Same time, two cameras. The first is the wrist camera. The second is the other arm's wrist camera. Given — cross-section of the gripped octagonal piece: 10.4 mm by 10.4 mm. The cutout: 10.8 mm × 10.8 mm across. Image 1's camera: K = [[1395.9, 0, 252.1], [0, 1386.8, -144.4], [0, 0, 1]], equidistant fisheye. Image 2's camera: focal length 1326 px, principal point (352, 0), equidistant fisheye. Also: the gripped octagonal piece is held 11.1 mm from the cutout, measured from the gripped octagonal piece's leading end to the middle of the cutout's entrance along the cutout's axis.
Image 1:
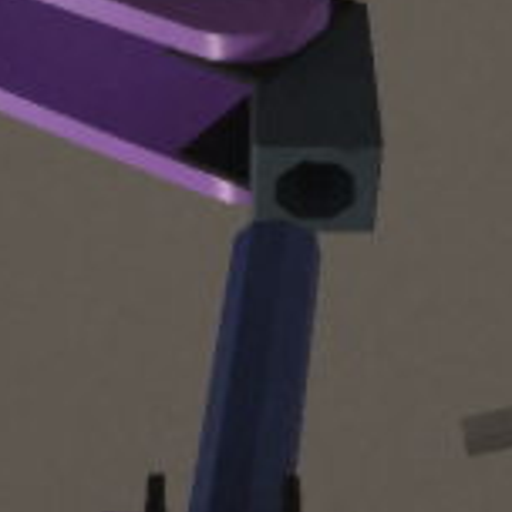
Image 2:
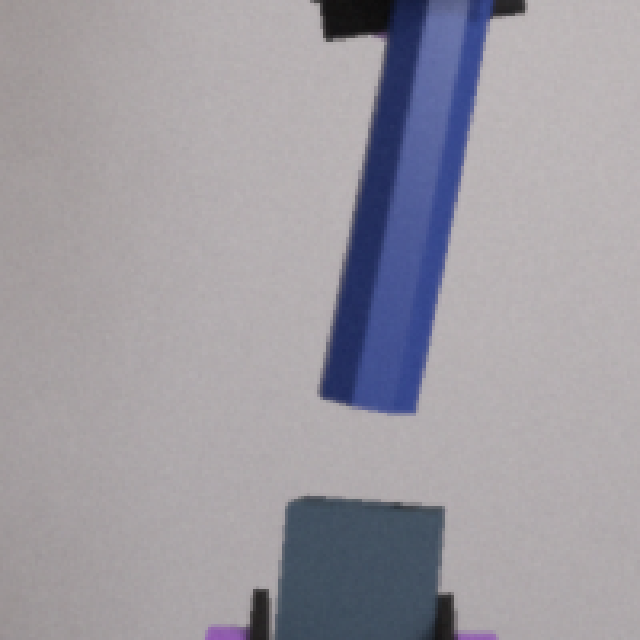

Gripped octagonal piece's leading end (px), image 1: (278, 245)
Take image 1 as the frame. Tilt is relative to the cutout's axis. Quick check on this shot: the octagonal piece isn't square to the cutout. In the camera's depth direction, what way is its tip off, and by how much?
Toward the camera, 6°
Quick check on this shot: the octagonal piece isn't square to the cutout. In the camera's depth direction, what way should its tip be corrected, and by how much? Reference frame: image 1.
Away from the camera, 6°
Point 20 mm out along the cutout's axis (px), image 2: (384, 328)
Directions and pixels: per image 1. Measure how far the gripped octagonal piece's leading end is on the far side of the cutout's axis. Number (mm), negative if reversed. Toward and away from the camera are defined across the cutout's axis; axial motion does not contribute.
-1.4
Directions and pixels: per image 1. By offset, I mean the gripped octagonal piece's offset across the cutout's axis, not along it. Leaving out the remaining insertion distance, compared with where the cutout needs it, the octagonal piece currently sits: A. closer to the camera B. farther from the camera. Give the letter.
A
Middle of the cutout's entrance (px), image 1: (316, 191)
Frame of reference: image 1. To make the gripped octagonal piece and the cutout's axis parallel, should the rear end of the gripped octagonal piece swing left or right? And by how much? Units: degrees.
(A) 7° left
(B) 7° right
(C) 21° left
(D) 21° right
B
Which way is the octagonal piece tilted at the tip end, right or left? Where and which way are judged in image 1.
Right
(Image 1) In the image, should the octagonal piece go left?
No
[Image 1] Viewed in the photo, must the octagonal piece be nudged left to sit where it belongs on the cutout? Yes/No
No
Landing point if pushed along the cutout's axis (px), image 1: (276, 185)
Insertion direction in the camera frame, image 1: [0.00, -0.50, 0.87]
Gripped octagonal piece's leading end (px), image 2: (366, 404)
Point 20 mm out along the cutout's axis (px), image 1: (322, 303)
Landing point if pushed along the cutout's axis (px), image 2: (357, 505)
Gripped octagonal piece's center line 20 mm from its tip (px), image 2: (401, 223)
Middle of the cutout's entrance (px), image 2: (370, 504)
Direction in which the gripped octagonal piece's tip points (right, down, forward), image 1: [0.12, -0.59, 0.80]
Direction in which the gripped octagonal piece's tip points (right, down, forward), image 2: [-0.19, 0.96, -0.19]
